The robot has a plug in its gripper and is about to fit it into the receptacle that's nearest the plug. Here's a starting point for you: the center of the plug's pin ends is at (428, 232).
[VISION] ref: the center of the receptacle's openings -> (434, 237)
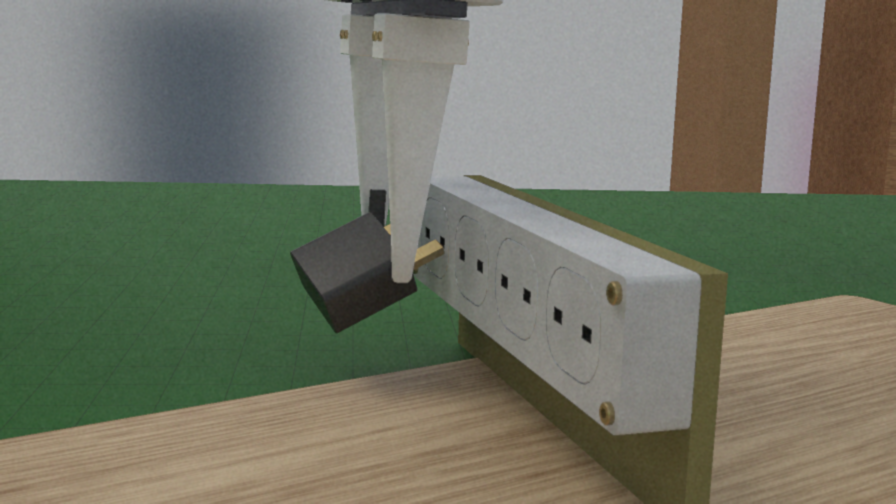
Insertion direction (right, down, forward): [0.95, -0.03, 0.30]
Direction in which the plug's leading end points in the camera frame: [0.86, -0.45, 0.24]
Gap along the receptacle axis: 3.8 mm
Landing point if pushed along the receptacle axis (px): (437, 232)
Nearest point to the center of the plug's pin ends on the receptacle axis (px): (426, 237)
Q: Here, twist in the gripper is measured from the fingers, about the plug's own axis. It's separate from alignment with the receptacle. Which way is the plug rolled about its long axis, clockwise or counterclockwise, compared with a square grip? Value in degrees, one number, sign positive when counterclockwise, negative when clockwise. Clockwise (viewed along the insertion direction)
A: -25.6
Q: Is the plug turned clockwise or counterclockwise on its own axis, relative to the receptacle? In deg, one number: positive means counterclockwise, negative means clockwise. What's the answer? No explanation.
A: -24.9
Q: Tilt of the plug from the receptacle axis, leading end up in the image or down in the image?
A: Up
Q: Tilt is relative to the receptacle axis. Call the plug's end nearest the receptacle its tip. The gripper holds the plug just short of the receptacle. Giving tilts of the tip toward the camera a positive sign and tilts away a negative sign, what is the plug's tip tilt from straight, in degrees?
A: +1.6°
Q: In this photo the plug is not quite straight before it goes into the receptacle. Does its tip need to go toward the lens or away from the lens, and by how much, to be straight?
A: Away from the lens, 1.6°
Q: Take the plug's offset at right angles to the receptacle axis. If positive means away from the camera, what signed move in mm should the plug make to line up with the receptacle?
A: +3.7 mm
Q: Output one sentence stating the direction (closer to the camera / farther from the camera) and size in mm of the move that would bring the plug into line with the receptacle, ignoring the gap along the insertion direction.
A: Move it 3.7 mm farther from the camera.
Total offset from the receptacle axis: 4.3 mm
